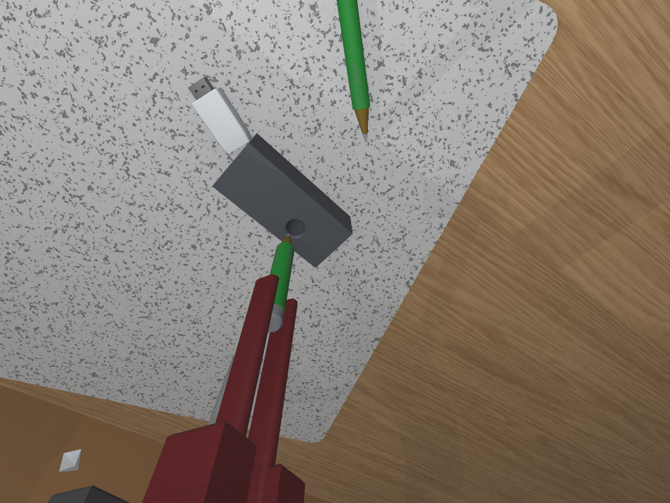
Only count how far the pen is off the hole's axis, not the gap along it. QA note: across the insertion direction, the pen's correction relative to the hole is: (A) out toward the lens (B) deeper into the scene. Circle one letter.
A

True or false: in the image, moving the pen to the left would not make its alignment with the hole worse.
False
